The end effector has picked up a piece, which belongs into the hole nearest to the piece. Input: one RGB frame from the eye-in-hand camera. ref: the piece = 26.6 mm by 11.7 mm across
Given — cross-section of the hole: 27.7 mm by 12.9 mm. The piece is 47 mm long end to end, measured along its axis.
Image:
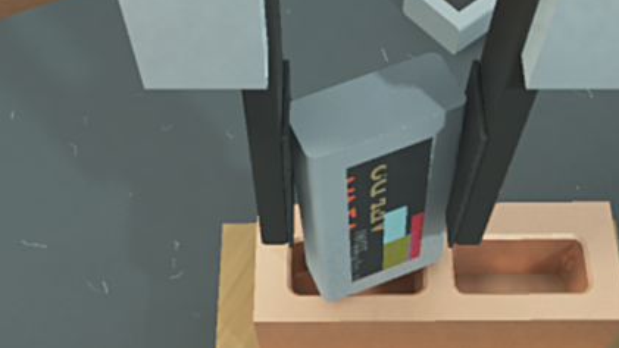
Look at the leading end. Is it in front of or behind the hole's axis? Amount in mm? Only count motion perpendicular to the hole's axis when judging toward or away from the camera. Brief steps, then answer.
Leading end at (373, 258), hole at (356, 265)
Gap along the axis ≈ 1.2 mm
Pushed straight in, it lands at (373, 261)
Its miss has a component of 4.9 px away from the viewer
Scale that way ≈ 4.19 px/mm
Offset = 4.9 / 4.19 = 1.2 mm
Answer: 1.2 mm behind
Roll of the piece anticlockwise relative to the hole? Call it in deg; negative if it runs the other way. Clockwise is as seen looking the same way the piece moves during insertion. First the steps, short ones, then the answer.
Across its leading end, its midline runs from (314, 281) to (432, 236)
Matched to the hole, that would run from (310, 260) to (438, 256)
So it's rolled about 22° anticlockwise
Answer: 22
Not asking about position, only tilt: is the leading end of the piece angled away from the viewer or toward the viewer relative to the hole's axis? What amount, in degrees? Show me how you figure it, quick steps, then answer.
If it were straight, the piece would be seen about 29° from end-on
It's seen about 30° from end-on
Its rear end leans 30 - 29 = 1° away from the viewer, so its leading end points toward the viewer
Answer: 1° toward
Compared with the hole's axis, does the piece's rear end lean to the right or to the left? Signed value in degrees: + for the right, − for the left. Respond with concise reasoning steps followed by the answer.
Leading end at (373, 258)
30 mm back along its center line: (374, 170)
If it were straight, that would be at (382, 173)
The difference has a component of 7.9 px to the left
At about 5.79 px/mm, that's 7.9 / 5.79 = 1.4 mm
Its rear end leans asin(1.4 / 30) = 3° that way, so its leading end points to the right
Answer: -3
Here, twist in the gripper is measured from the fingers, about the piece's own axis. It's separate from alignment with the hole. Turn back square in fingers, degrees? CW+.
+22°
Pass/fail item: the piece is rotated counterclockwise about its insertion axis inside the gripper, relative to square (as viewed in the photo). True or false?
True
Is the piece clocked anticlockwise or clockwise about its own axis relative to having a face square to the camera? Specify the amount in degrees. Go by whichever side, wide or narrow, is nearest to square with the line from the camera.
24° anticlockwise
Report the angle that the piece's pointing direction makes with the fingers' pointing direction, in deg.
4
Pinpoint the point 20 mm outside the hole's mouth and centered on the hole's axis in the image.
(359, 213)
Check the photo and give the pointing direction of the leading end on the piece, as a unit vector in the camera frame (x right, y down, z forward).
[0.06, 0.41, 0.91]
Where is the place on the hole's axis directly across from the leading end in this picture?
(356, 262)
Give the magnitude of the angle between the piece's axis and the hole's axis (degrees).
3
